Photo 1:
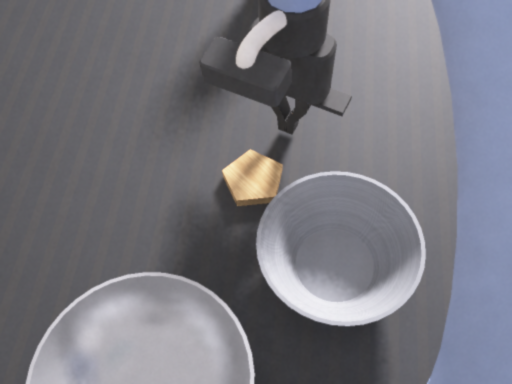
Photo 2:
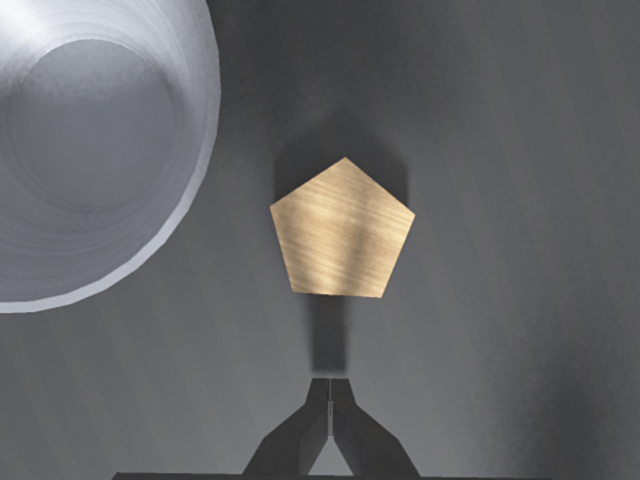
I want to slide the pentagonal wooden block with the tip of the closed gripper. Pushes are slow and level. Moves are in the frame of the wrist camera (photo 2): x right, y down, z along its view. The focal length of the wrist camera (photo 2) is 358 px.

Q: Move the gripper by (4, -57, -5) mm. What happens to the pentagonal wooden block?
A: It slides along with almost no turn.

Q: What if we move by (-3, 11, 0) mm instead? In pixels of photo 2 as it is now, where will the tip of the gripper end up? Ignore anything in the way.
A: (324, 417)
